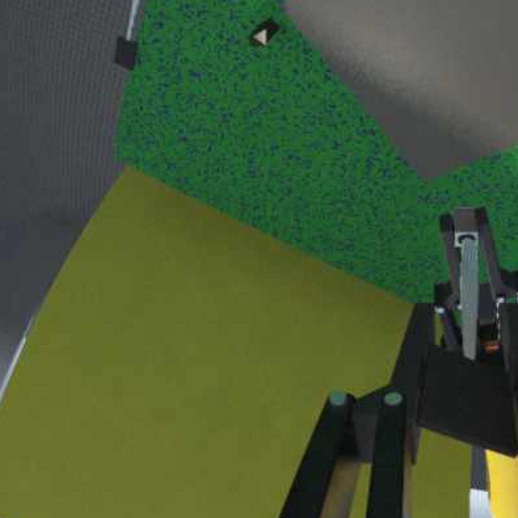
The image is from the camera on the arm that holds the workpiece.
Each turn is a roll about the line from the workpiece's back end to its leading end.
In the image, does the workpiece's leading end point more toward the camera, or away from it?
Away
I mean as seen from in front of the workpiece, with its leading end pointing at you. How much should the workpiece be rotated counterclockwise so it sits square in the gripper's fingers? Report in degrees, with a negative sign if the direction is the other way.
-25
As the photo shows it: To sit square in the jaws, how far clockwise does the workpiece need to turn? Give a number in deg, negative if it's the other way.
-25
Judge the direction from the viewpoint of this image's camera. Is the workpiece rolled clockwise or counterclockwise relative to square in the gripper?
Clockwise
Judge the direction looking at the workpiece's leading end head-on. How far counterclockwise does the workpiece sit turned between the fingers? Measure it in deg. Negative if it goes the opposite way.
25
